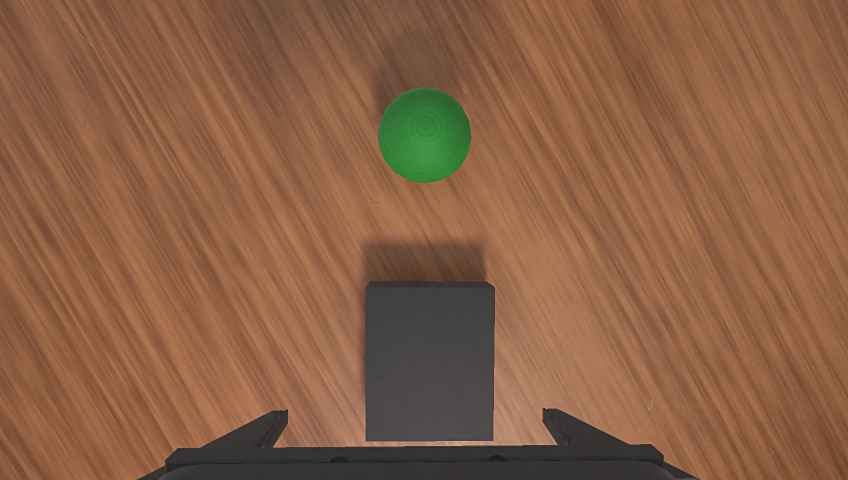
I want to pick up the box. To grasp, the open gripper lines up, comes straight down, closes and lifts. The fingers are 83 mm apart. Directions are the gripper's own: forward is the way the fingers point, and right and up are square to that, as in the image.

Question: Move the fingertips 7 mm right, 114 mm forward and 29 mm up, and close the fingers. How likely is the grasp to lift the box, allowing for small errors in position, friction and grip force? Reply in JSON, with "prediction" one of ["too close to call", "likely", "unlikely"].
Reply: {"prediction": "too close to call"}
